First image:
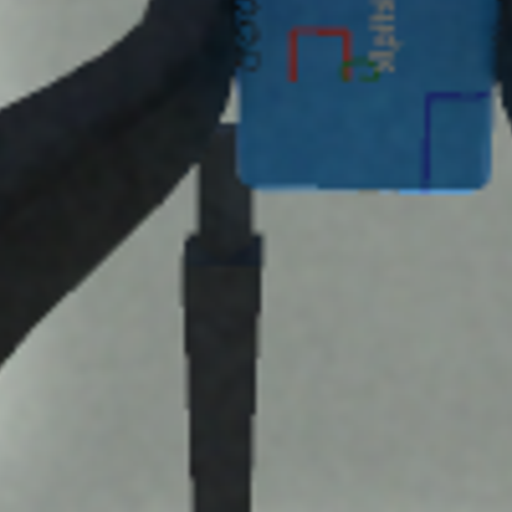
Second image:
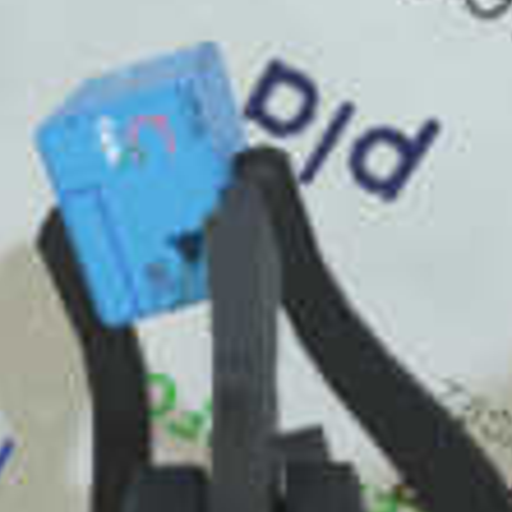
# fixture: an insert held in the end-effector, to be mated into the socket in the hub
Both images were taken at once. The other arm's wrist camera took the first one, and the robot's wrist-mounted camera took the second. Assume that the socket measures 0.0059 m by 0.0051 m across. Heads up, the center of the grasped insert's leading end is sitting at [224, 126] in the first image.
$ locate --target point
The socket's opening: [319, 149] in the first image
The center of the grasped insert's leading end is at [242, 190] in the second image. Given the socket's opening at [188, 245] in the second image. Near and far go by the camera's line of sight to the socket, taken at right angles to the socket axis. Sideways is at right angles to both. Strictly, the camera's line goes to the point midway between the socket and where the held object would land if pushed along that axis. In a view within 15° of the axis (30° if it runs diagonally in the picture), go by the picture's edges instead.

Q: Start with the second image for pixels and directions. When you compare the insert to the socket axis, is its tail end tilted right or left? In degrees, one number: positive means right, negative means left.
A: 10
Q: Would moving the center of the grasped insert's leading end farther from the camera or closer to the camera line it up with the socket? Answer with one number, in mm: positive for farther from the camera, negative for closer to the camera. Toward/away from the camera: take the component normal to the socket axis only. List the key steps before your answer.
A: The second image: tip at [242, 190], socket at [188, 245]
The first image: tip at [224, 126], socket at [319, 149]
Let g be the gap along the axis, d the offset away from the second image's camera, and s the offset to the right in the second image
s ≈ 3.7 mm
In the second image it looks -8.7 mm out along the axis: 0.3 g + 0.96 d - 0.03 s = -8.7
In the first image it looks -2.1 mm out along the axis: 0.84 g + 0.43 d + 0.33 s = -2.1
Solving: g = 0.7 mm, d = -9.2 mm
=> 9.2
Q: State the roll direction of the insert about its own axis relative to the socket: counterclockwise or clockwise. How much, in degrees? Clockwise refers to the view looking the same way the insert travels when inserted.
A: Hard to tell from this view: probably between 15° clockwise and 13° counterclockwise. I'd look again from closer, or from another side.
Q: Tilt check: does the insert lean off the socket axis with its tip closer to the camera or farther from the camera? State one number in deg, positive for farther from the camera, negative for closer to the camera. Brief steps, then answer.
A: Tip at [242, 190]
50 mm back along its center line: [246, 435]
If it were straight, that would be at [196, 318]
The difference has a component of 97.3 px farther from the camera
At about 9.6 px/mm, that's 97.3 / 9.6 = 10.1 mm
Its tail end leans asin(10.1 / 50) = 12° that way, so its tip points closer to the camera
=> -12
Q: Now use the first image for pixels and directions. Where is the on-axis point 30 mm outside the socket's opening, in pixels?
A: [319, 412]
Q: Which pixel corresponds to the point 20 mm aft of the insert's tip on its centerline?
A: [223, 333]
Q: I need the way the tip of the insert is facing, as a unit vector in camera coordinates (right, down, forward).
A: [0.02, -0.97, -0.24]
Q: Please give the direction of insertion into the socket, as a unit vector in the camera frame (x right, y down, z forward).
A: [0.01, -0.87, -0.49]
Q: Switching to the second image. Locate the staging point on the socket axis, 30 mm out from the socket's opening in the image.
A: [157, 320]
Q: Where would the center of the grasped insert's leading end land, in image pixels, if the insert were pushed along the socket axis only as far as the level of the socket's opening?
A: [242, 188]
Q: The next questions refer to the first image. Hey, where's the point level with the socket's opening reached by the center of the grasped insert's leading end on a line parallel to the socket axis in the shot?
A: [224, 117]
